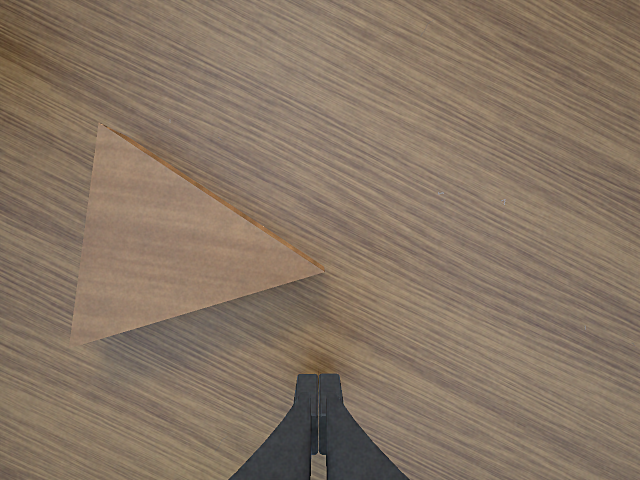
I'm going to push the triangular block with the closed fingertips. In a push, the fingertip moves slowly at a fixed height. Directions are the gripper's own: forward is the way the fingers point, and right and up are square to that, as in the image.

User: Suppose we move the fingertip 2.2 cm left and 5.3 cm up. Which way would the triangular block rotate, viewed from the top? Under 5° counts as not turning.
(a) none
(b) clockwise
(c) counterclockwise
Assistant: c
